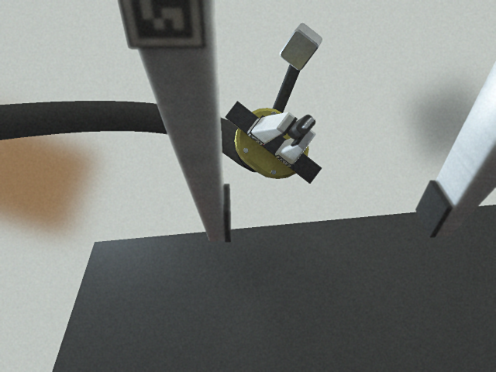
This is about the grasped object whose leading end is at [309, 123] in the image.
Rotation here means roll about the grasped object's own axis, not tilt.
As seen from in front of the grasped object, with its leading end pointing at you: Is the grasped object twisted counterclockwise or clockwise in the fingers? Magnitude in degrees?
3.6° clockwise

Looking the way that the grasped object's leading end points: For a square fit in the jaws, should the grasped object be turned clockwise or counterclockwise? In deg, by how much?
3.6° clockwise

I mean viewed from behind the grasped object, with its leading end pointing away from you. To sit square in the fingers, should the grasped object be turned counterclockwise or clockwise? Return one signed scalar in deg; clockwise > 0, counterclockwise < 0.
3.6
